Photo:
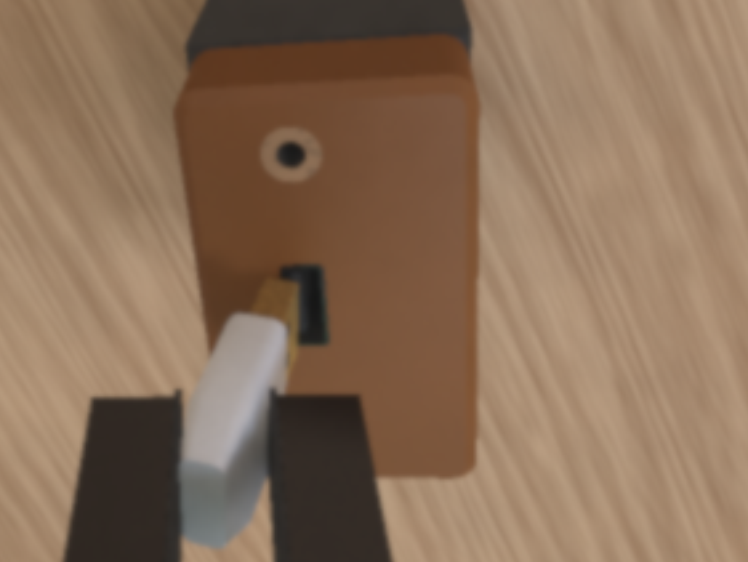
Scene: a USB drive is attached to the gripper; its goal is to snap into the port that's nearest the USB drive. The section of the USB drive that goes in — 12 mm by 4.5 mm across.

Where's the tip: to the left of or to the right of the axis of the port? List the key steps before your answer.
Tip at x=281, y=316, port at x=304, y=306
Gap along the axis ≈ 1.5 mm
Pushed straight in, it lands at x=282, y=309
Its miss has a component of 21.8 px to the left
Scale that way ≈ 7.41 px/mm
Offset = 21.8 / 7.41 = 2.9 mm
So: Left
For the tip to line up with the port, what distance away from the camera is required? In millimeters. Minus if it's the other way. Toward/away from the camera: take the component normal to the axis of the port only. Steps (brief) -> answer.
Tip at x=281, y=316, port at x=304, y=306
Gap along the axis ≈ 1.5 mm
Pushed straight in, it lands at x=282, y=309
Its miss has a component of 6.1 px further from the camera
Scale that way ≈ 6.03 px/mm
Offset = 6.1 / 6.03 = 1.0 mm
So: -1.0
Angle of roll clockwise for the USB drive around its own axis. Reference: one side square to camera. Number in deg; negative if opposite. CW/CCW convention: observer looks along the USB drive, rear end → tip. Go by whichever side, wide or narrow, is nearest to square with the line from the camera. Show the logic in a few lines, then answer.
Across its tip, its midline runs from x=265, y=313 to x=298, y=318
Square to the camera, that would run from x=266, y=309 to x=297, y=322
So it's rolled about 17° anticlockwise
So: -17
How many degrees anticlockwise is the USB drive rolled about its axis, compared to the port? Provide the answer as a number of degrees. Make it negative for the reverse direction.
-6
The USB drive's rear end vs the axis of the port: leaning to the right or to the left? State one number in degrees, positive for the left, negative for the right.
10
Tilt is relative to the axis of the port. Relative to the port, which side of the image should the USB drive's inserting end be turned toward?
Left
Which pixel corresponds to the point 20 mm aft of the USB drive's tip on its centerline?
x=240, y=416
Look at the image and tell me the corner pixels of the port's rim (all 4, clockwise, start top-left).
x=283, y=268, x=319, y=267, x=325, y=342, x=290, y=343
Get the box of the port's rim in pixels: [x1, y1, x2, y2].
[283, 267, 325, 343]
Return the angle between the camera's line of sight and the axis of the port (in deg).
36
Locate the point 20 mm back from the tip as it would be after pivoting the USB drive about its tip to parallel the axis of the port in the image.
x=268, y=419
